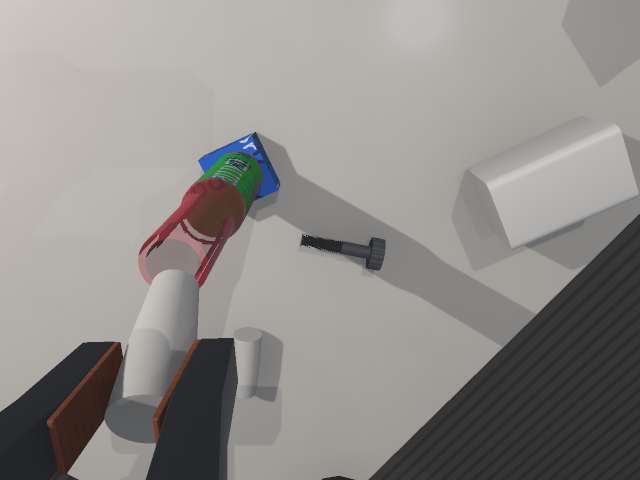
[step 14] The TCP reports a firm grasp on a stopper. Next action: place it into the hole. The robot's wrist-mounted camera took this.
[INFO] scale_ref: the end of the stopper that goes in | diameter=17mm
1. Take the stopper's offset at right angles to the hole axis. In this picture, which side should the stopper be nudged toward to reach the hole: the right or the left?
It should be nudged toward the left.
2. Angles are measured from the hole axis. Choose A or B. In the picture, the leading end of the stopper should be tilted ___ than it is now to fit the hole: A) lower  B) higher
A
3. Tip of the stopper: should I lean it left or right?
Right.
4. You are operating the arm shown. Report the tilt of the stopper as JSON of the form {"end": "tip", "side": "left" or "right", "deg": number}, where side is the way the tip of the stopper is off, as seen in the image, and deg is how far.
{"end": "tip", "side": "left", "deg": 6}
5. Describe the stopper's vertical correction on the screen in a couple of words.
Move it up
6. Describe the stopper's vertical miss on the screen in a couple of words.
Too far down
